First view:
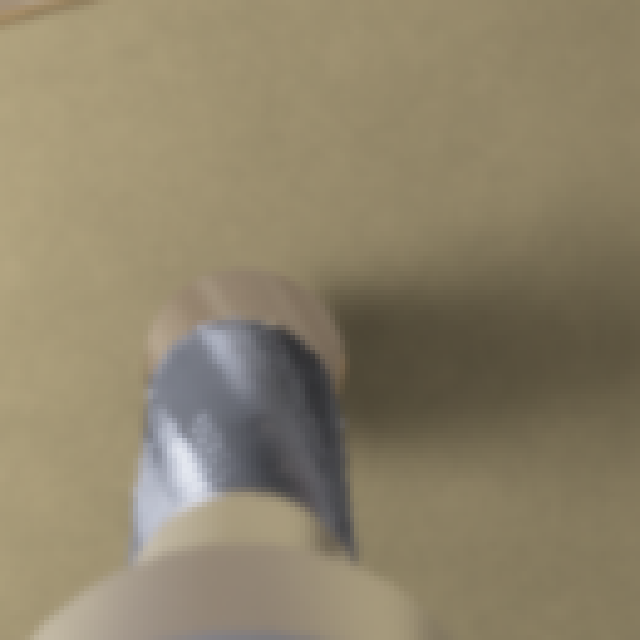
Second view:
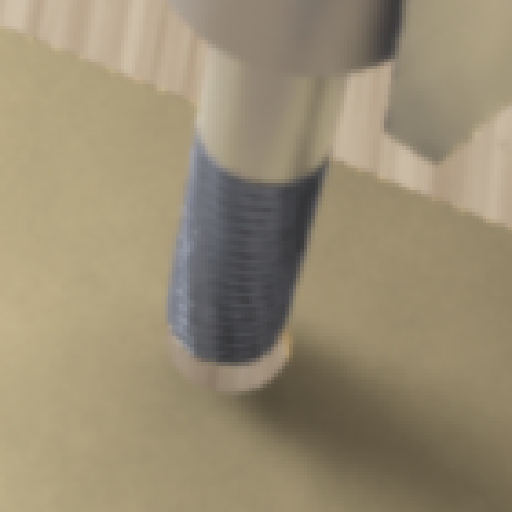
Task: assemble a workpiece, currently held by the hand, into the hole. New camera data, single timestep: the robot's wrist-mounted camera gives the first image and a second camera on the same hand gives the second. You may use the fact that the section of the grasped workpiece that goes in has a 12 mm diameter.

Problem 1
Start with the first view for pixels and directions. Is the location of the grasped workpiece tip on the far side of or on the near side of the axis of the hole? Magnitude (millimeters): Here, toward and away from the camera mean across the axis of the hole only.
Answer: far side, 1.1 mm
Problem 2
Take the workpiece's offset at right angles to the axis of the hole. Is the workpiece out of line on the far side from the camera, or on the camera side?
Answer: On the far side from the camera, 1.1 mm.
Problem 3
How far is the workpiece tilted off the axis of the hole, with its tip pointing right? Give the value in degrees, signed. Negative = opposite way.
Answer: 0
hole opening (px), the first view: [243, 365]
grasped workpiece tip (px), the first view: [242, 407]
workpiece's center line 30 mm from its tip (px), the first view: [242, 584]
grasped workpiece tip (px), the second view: [225, 316]
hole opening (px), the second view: [227, 336]
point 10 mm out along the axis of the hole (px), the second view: [238, 285]
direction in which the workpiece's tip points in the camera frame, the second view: [-0.06, 0.51, 0.86]
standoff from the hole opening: 5.3 mm
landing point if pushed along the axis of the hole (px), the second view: [219, 343]
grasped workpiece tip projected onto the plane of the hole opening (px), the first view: [242, 381]
